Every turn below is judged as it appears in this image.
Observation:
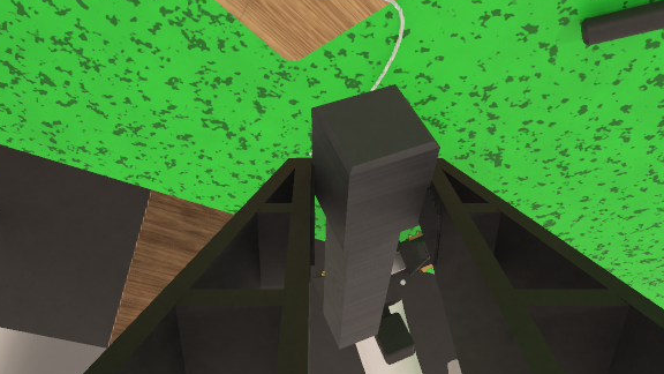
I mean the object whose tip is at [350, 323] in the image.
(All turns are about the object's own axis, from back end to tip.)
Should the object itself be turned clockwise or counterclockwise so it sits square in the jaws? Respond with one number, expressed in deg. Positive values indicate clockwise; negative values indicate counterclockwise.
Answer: 22
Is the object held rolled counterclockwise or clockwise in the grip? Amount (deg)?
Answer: Counterclockwise, 22°
